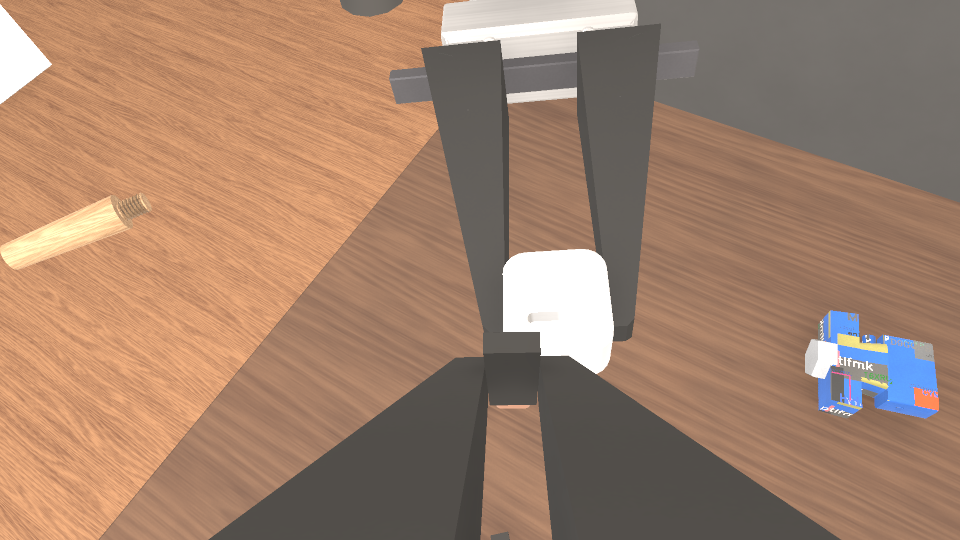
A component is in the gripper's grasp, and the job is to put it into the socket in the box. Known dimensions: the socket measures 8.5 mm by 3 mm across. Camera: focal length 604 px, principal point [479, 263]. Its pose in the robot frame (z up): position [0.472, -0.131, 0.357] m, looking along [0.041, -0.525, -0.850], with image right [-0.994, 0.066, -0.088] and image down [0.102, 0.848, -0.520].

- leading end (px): [513, 404]
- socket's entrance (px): [545, 316]
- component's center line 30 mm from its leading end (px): [511, 351]
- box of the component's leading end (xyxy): [496, 399, 530, 408]
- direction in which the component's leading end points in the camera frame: [0.05, 0.51, 0.86]
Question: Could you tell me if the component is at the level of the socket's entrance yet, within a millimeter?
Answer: yes
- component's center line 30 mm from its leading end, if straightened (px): [499, 351]
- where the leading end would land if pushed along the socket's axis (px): [513, 404]
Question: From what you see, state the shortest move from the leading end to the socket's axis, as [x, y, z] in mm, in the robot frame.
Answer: [-9.6, -20.4, 0.4]
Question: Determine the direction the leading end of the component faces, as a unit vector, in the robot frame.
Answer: [0.03, -0.01, -1.00]
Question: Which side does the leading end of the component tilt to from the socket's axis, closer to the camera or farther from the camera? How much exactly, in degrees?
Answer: farther, 1°
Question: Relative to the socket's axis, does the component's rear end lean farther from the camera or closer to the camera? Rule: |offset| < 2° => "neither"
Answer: neither
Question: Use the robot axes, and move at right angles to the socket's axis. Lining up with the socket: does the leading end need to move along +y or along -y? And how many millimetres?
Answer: -y, 20 mm
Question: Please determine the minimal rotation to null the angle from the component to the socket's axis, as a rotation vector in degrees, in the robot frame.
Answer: [0, 4, 0]
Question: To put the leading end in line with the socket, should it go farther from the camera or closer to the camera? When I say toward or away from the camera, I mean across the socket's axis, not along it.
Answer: farther
